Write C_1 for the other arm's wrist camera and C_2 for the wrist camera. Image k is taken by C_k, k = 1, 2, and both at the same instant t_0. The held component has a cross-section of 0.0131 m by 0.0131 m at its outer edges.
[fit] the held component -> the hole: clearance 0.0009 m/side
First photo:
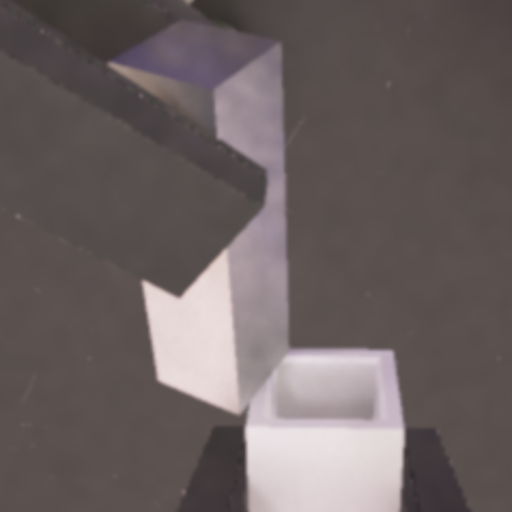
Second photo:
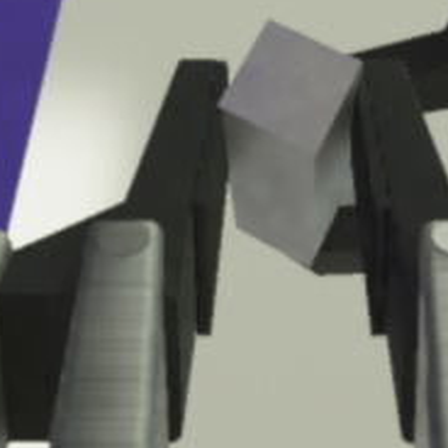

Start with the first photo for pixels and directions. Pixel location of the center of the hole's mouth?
[325, 385]
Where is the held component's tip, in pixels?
[225, 366]
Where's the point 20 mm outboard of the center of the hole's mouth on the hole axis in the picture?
[326, 254]
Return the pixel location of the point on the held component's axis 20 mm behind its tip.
[214, 252]
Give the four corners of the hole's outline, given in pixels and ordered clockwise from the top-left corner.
[275, 358], [375, 359], [381, 416], [268, 415]
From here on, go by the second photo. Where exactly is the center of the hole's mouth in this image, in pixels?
[295, 132]
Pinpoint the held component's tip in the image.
[291, 209]
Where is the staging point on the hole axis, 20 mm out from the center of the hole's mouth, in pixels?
[263, 83]
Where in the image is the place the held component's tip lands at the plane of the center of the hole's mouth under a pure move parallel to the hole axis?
[295, 215]
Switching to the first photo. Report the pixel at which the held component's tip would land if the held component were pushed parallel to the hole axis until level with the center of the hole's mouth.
[225, 384]
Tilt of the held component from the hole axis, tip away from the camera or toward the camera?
away
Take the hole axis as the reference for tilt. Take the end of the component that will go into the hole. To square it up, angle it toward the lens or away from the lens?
Toward the lens
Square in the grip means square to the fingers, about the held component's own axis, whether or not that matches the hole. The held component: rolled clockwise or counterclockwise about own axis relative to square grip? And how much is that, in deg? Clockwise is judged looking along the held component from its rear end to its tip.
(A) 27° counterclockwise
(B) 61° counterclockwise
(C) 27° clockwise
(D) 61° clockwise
C
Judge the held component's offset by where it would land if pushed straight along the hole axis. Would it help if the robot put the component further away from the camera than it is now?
No
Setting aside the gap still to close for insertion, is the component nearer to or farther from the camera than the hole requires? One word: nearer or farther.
farther
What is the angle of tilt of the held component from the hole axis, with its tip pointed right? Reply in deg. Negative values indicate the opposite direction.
+1
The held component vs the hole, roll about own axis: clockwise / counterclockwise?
clockwise
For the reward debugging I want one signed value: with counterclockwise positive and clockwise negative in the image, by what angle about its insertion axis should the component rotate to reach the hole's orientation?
27°
